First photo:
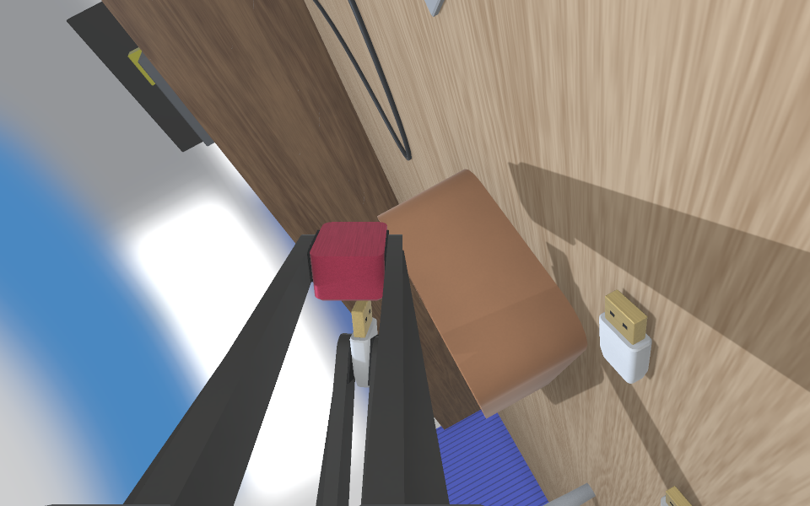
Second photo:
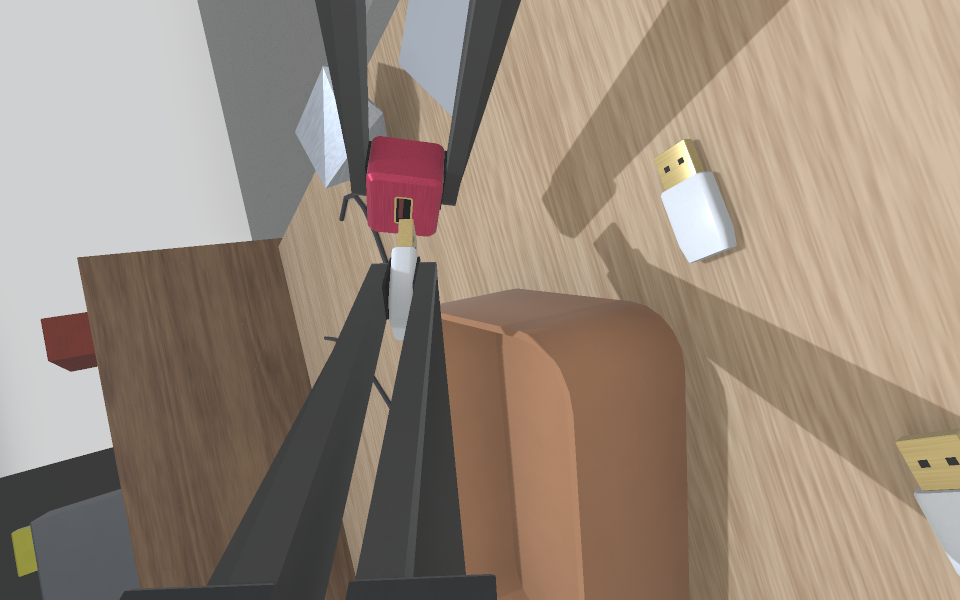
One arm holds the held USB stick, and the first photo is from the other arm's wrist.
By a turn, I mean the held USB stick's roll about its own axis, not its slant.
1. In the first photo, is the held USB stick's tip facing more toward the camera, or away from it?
toward
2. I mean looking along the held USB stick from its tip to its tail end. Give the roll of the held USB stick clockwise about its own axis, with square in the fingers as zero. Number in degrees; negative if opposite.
0.0
